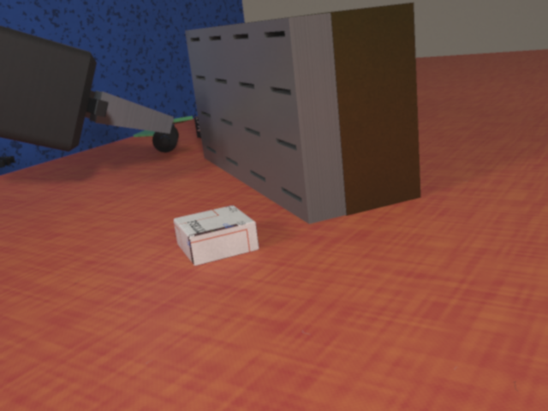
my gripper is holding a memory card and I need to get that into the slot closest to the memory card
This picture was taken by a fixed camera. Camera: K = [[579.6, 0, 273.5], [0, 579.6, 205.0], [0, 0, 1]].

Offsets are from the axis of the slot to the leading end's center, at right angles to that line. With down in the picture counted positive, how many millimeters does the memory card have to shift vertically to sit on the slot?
-1.3 mm
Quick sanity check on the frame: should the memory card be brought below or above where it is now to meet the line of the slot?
Above
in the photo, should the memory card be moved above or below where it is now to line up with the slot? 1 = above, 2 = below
1
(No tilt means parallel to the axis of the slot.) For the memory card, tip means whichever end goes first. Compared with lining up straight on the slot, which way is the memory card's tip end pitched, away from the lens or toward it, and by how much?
Away from the lens, 4°
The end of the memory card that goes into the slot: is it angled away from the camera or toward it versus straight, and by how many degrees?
Away from the camera, 4°
